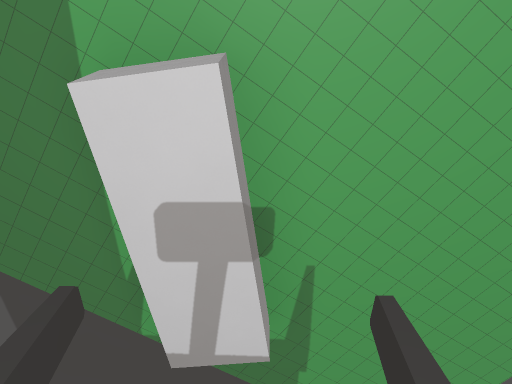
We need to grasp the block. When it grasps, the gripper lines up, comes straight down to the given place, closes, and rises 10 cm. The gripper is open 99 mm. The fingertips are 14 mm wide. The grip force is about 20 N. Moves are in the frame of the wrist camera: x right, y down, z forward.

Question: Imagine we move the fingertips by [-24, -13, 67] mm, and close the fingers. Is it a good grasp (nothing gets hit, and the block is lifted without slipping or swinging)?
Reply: Yes.

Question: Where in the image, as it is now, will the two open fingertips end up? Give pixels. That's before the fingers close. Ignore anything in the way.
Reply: [97, 237] and [285, 242]

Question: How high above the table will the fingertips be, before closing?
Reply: 24 mm
